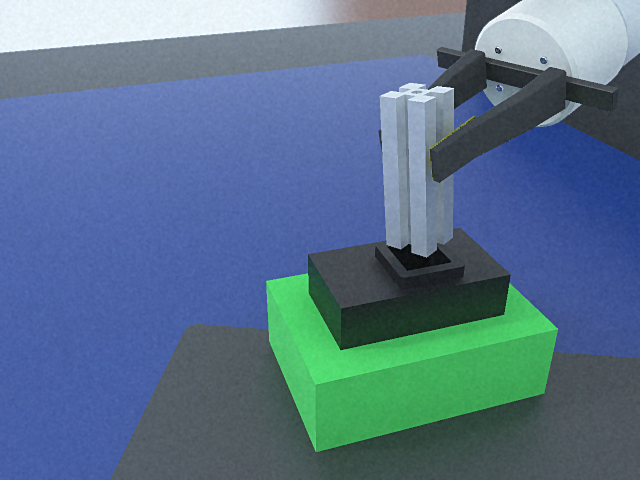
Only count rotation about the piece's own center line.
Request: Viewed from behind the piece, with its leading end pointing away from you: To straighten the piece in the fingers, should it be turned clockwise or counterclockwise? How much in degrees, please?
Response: clockwise, 8°
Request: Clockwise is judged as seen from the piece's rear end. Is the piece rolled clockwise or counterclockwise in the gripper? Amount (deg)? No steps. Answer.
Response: counterclockwise, 8°
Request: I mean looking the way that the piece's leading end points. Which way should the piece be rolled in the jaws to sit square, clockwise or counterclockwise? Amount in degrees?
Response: clockwise, 8°
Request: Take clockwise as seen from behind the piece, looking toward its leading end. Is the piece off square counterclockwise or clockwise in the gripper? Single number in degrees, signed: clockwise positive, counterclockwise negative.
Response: -8
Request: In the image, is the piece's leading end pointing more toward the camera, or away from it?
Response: away
